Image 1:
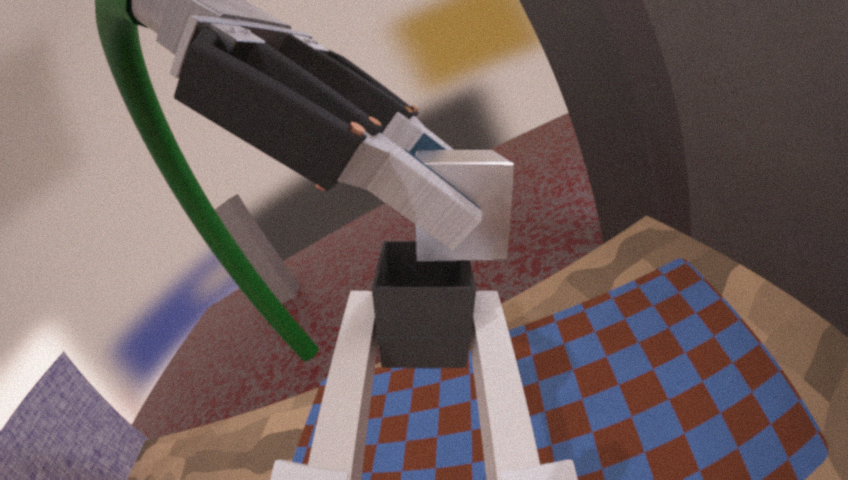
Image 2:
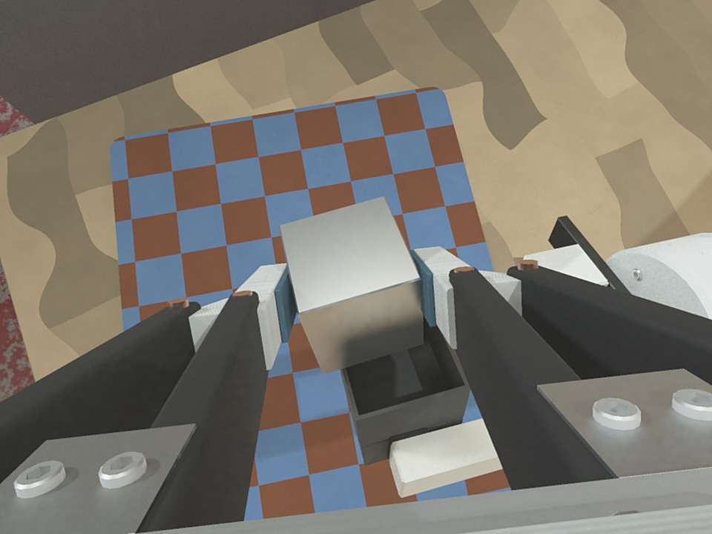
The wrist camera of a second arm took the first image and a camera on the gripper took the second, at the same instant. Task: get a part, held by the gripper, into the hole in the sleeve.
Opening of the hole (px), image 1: (423, 261)
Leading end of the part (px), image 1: (458, 242)
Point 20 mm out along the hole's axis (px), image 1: (423, 217)
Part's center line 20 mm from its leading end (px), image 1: (458, 198)
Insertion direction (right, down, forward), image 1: [0.00, 0.89, 0.45]
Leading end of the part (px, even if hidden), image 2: (360, 317)
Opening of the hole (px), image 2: (395, 353)
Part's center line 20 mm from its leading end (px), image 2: (352, 285)
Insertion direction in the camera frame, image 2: [0.08, 0.64, 0.76]
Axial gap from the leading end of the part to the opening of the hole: 5 mm
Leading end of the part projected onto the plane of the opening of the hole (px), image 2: (361, 324)
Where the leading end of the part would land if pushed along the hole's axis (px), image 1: (457, 252)

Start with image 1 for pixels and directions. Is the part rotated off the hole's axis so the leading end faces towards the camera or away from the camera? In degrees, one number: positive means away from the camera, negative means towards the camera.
-3

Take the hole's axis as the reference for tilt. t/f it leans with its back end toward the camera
false

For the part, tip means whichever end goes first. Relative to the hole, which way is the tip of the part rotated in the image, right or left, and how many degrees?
Right, 2 degrees

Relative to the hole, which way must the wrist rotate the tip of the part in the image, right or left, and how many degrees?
Left, 2 degrees

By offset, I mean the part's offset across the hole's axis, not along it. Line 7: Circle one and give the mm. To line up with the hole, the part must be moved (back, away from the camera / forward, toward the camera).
Forward, toward the camera, 9 mm

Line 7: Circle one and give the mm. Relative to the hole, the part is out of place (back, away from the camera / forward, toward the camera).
Back, away from the camera, 9 mm

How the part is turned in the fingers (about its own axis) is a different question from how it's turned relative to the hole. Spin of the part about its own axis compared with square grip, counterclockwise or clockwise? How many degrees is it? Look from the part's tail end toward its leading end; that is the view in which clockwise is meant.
9 degrees counterclockwise

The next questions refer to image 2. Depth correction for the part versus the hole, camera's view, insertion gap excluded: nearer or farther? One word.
nearer

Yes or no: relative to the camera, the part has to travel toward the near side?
Yes
